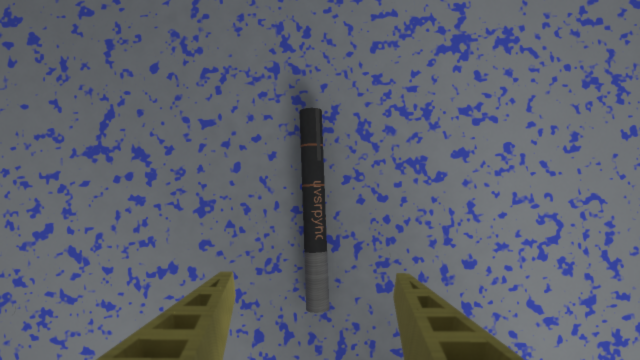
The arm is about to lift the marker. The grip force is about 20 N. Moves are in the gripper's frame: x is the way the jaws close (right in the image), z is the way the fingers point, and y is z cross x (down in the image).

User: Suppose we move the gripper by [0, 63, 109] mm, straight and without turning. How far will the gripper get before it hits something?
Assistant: All the way
